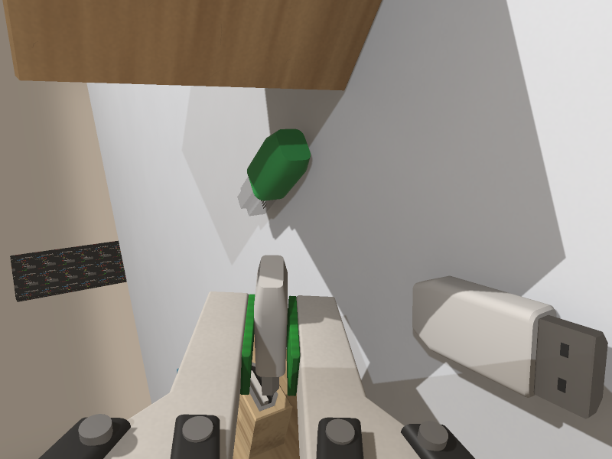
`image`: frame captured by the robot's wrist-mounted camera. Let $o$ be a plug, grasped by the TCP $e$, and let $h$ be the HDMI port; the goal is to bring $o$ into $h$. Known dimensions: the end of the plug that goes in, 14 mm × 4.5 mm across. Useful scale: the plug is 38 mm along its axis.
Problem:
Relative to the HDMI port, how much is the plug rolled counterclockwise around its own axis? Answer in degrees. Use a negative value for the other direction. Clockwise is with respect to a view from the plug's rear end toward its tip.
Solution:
-28
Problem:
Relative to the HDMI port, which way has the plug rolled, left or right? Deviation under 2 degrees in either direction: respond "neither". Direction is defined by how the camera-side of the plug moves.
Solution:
left
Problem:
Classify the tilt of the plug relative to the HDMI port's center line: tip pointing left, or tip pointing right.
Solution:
right
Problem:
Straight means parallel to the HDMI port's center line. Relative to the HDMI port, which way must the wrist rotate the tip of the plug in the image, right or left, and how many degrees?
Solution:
Left, 7 degrees
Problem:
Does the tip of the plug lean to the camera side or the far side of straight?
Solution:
It leans to the far side, by 4°.
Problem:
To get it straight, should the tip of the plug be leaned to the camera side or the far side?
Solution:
Lean it 4° to the camera side.
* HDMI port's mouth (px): [258, 383]
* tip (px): [271, 373]
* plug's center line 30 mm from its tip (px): [271, 294]
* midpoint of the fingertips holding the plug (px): [271, 312]
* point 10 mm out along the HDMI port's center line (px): [262, 359]
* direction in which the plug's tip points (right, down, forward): [-0.05, 0.82, 0.57]
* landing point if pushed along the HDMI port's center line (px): [268, 388]
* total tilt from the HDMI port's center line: 8 degrees
